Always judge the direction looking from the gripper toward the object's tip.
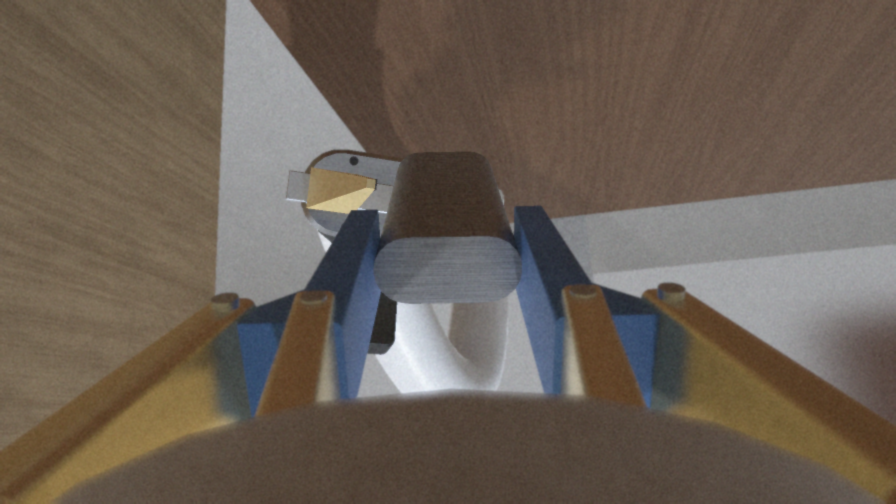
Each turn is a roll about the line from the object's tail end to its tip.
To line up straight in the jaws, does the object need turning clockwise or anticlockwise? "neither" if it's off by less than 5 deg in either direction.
neither
